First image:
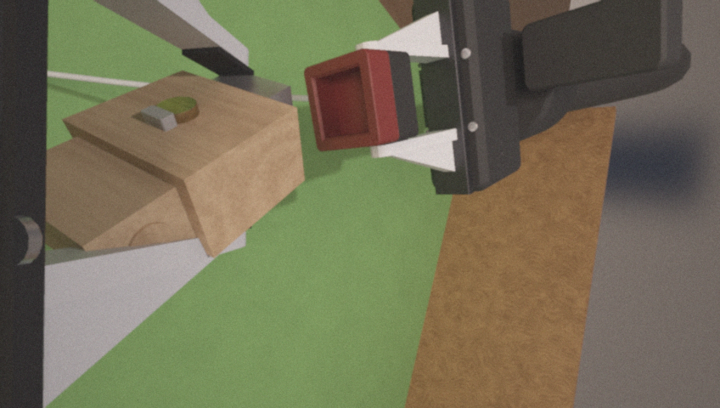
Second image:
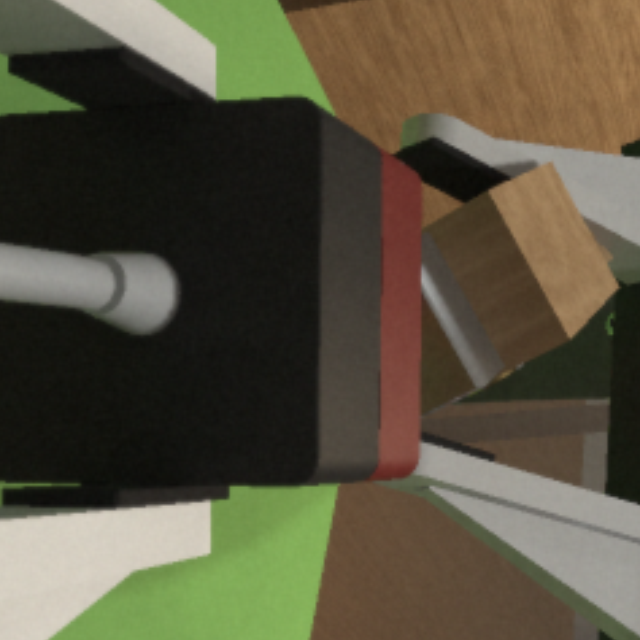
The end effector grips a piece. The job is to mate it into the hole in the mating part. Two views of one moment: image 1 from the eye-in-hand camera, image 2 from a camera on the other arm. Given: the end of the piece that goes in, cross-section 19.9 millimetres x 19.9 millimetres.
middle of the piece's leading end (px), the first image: (268, 109)
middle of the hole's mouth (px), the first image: (339, 104)
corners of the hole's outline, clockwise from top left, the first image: (313, 79), (357, 65), (367, 132), (323, 138)
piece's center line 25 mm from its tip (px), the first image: (198, 151)
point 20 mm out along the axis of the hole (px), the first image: (294, 108)
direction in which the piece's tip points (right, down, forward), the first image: [0.52, -0.56, 0.65]
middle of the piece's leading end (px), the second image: (376, 352)
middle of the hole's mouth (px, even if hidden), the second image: (277, 324)
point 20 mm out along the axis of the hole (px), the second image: (354, 342)
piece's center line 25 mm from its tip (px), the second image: (444, 306)
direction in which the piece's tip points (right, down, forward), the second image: [-0.25, 0.32, -0.91]
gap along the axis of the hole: 28.9 mm
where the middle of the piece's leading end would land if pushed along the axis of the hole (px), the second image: (271, 329)
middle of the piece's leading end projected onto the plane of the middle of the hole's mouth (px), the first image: (337, 103)
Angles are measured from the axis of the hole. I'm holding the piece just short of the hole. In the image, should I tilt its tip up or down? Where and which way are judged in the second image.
Up
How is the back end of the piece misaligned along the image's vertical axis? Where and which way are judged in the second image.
Tilted up
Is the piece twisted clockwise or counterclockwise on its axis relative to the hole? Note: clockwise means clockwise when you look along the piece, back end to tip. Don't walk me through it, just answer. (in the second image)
clockwise
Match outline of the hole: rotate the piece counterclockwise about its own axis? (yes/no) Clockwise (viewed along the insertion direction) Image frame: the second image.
yes
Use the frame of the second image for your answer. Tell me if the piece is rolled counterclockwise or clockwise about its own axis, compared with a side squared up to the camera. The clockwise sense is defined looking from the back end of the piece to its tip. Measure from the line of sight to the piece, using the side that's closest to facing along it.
counterclockwise
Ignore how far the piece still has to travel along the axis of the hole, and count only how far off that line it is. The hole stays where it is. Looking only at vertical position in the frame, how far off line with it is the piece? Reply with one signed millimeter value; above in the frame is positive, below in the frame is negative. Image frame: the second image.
-0.6 mm
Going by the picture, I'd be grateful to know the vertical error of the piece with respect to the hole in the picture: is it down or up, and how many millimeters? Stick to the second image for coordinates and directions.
Down, 0.6 mm
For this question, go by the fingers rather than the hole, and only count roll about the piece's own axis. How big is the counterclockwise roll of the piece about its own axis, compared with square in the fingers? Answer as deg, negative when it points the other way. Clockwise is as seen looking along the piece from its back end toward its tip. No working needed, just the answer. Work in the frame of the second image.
-24
